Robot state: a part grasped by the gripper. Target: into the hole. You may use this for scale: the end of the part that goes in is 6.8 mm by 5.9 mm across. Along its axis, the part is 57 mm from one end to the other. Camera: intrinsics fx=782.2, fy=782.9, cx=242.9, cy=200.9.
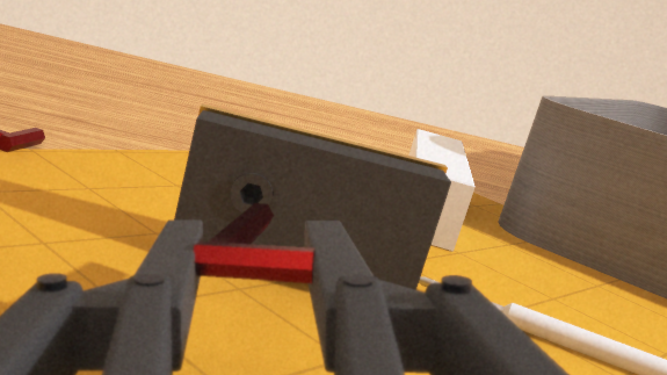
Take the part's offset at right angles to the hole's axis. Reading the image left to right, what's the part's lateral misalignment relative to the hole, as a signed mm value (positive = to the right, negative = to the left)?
+3.8 mm
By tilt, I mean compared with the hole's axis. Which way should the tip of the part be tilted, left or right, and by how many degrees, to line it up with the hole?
Left, 7.8 degrees
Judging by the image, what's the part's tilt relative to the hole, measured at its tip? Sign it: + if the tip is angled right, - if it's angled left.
7.8°
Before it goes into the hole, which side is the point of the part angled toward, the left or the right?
It's angled toward the right.
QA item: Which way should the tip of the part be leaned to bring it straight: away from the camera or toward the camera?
The tip should be leaned 6.3° toward the camera.
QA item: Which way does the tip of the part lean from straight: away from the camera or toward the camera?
The tip leans 6.3° away from the camera.
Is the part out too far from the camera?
No
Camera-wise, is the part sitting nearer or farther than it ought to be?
nearer
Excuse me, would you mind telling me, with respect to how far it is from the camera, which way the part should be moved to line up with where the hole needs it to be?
Farther from the camera
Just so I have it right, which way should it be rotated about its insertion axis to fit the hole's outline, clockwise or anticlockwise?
Clockwise
